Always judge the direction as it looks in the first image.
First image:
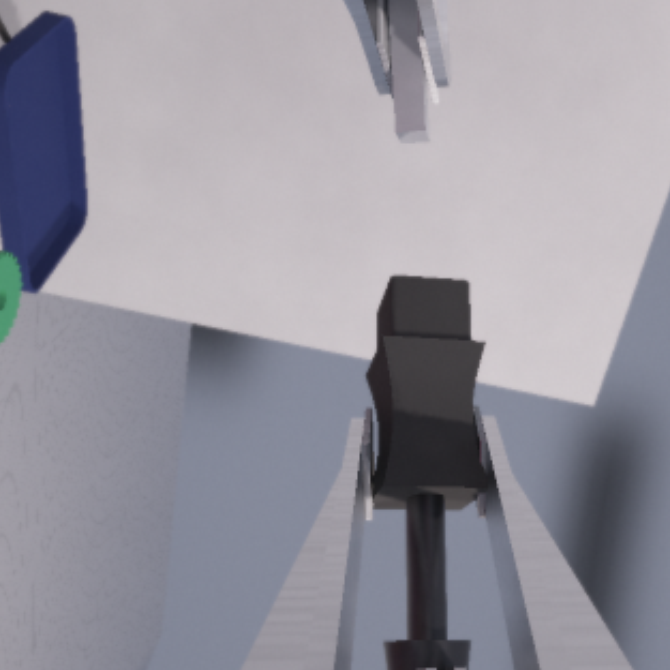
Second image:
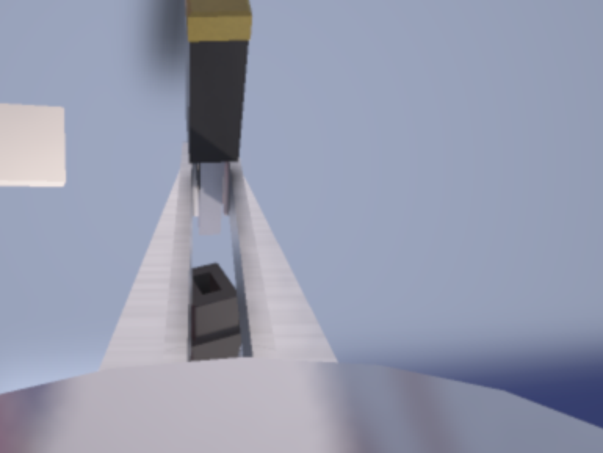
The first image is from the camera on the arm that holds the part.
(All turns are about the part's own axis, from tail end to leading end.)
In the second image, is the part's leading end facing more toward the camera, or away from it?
toward
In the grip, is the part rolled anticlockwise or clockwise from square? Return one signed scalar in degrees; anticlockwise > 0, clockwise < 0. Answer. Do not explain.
-11
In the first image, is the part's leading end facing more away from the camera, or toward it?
away
